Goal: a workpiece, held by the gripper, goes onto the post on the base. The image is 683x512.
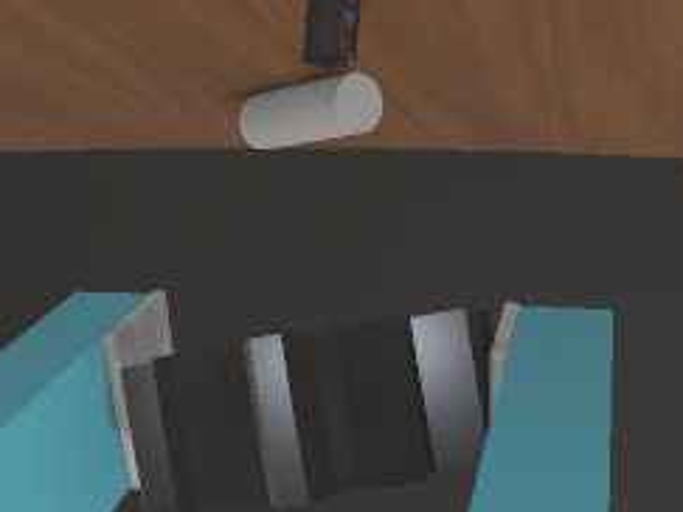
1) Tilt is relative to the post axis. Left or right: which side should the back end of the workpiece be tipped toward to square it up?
Left
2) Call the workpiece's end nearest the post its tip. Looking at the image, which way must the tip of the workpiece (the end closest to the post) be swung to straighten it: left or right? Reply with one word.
right
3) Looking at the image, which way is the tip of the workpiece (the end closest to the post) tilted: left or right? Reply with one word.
left
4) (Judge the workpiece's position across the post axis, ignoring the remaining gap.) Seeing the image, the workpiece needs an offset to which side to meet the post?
The right
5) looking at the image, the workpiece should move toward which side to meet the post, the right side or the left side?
the right side
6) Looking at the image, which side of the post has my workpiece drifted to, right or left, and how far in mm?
Left, 1 mm
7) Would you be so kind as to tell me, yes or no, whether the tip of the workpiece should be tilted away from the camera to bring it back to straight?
No
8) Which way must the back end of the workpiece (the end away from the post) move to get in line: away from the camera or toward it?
Away from the camera
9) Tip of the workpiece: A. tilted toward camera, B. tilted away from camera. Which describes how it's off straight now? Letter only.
B
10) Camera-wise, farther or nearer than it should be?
Nearer
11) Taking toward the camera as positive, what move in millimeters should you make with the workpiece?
-3 mm
